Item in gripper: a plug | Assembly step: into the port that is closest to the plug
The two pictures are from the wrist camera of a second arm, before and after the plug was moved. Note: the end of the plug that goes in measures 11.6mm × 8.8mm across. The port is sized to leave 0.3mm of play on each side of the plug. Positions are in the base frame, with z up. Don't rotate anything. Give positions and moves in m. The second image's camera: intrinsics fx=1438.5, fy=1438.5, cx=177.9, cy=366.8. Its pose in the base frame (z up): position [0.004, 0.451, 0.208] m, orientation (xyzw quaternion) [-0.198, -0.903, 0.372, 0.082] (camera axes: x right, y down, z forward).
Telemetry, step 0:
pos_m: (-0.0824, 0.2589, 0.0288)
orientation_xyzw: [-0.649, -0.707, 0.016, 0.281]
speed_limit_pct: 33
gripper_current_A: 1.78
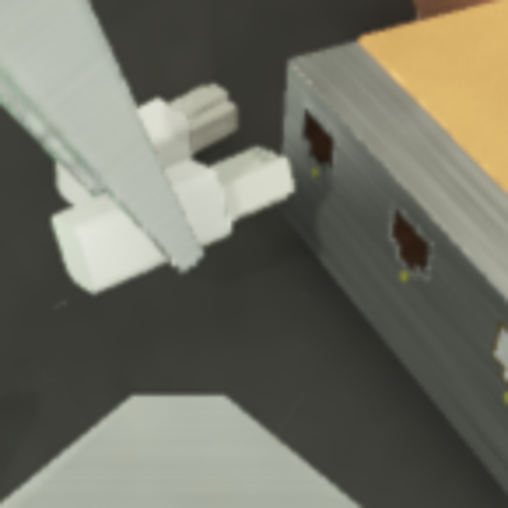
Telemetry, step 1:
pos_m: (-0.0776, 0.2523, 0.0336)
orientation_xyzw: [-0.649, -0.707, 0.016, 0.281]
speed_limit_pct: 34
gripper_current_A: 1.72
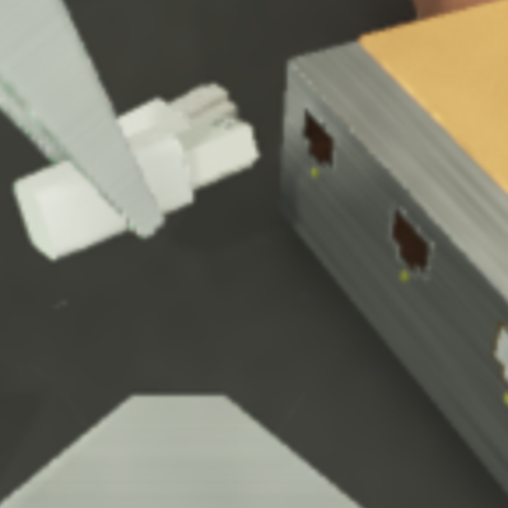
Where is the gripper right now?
(-0.0776, 0.2523, 0.0336)

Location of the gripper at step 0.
(-0.0824, 0.2589, 0.0288)
